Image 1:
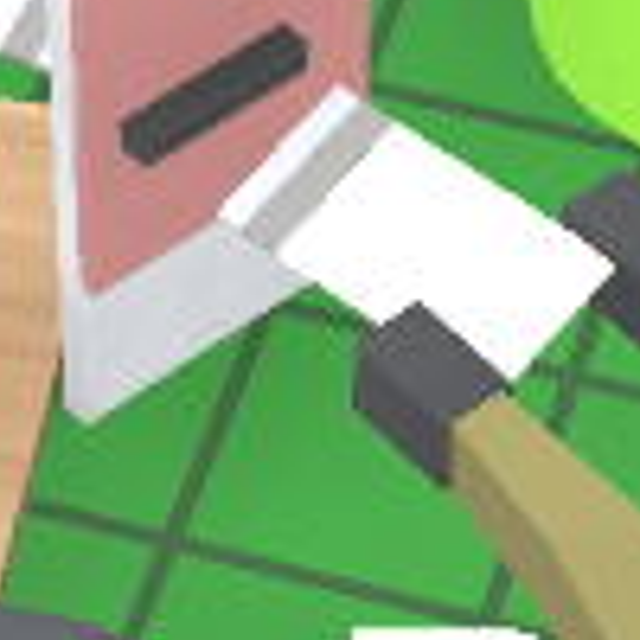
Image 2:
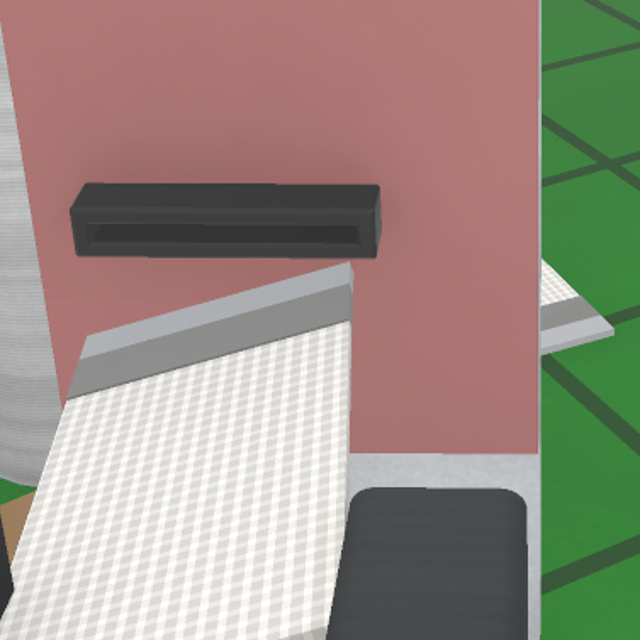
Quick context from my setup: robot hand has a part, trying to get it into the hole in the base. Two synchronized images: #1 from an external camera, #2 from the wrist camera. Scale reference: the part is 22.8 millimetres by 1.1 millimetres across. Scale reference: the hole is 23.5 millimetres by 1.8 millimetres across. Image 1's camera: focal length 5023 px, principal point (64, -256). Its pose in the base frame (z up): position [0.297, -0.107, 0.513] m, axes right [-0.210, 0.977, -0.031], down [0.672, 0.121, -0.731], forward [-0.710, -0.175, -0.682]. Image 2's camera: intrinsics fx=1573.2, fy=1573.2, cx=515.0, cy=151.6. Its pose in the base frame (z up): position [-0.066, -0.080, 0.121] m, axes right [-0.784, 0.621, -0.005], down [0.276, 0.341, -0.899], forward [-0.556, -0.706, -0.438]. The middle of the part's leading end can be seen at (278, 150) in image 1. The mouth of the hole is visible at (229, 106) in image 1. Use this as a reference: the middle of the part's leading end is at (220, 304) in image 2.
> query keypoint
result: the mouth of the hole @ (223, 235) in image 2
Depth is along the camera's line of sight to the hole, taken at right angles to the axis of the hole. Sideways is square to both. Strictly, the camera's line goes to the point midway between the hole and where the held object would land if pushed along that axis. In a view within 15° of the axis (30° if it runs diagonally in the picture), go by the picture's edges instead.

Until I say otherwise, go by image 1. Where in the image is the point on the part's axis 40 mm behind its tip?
(520, 308)
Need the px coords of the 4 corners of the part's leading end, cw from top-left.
(337, 84), (339, 89), (218, 217), (216, 212)
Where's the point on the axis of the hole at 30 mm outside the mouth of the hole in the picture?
(387, 246)
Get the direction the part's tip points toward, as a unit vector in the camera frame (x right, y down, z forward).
[-0.70, -0.42, 0.58]
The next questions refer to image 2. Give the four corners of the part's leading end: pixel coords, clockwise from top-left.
(87, 335), (349, 261), (353, 273), (92, 347)
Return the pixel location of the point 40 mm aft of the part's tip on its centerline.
(162, 615)
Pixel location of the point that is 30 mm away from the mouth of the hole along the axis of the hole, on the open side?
(142, 442)
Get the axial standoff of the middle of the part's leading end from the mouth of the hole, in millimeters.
8.1 mm
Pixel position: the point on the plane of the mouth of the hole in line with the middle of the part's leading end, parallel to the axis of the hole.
(237, 255)
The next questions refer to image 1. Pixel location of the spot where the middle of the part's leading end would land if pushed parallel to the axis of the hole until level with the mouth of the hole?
(236, 113)
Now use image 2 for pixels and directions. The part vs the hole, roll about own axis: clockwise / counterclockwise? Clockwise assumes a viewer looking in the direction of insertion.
counterclockwise
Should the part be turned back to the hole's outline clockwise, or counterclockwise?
clockwise
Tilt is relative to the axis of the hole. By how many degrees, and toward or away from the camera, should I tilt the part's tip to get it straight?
6 degrees, toward the camera.
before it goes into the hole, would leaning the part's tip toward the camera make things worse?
no
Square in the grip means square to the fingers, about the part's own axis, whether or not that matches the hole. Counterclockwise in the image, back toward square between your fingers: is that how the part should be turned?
No
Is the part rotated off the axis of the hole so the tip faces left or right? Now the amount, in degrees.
left, 4°
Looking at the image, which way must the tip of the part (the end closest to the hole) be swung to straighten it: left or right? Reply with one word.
right
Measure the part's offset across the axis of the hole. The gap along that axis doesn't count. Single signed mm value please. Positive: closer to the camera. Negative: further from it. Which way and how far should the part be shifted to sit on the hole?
1.5
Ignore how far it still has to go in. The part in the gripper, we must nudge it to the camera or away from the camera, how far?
To the camera, 1.5 mm.
